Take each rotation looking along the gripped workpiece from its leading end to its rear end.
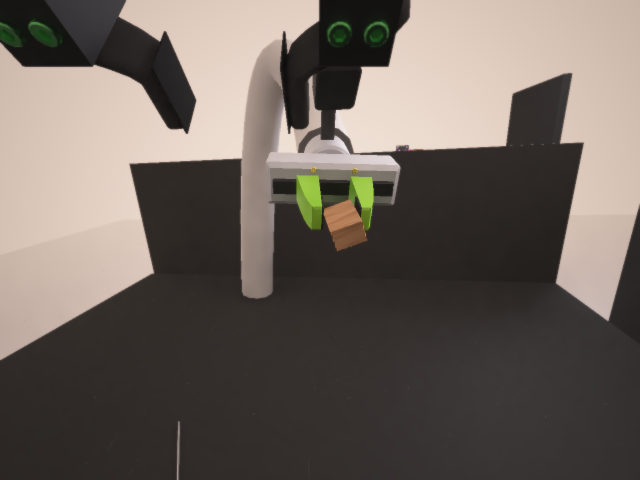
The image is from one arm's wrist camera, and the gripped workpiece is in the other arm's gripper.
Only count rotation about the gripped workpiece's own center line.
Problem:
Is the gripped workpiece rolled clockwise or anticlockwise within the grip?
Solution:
anticlockwise
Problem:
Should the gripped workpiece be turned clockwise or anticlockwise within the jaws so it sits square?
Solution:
clockwise
